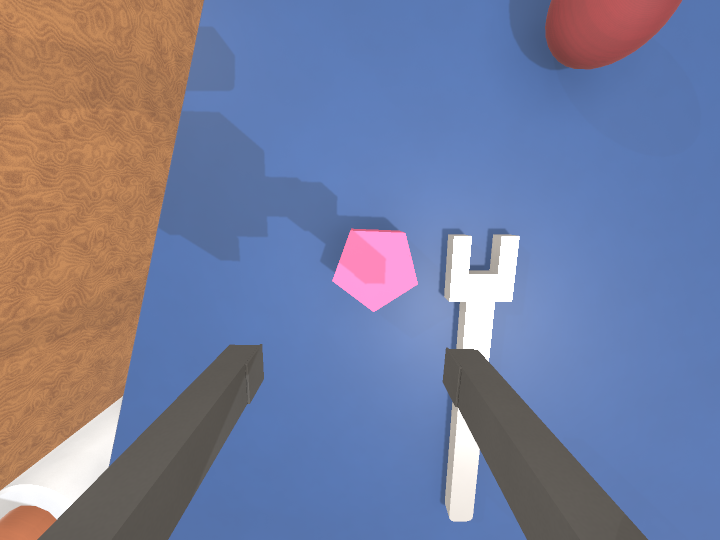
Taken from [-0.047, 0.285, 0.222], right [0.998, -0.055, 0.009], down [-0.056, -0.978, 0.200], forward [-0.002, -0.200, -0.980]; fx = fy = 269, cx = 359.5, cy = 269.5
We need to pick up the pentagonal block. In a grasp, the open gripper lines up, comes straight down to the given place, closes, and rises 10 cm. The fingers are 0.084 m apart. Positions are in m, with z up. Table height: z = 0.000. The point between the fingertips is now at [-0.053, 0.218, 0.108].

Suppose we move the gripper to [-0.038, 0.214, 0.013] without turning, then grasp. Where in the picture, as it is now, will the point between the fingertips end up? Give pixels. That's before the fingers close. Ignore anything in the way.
[373, 303]

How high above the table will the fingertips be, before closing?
0.013 m

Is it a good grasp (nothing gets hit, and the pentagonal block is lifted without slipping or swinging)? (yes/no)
no

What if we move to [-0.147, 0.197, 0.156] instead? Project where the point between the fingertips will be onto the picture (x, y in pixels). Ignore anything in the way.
[51, 525]

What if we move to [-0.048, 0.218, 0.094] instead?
[362, 347]

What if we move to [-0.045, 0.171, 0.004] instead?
[367, 347]

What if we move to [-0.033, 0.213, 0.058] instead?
[385, 327]
